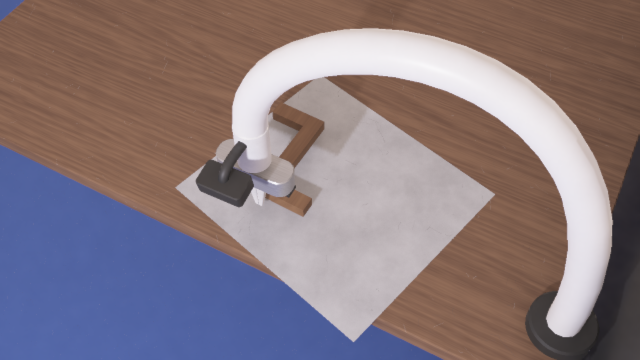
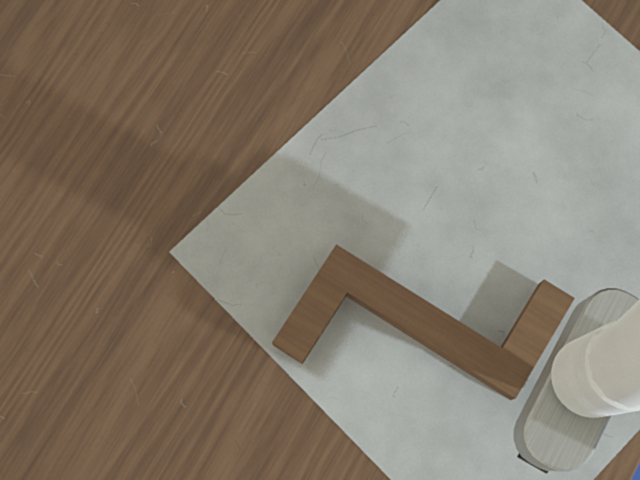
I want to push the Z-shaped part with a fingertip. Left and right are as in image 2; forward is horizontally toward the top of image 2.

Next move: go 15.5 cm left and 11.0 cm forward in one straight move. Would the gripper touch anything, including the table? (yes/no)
yes
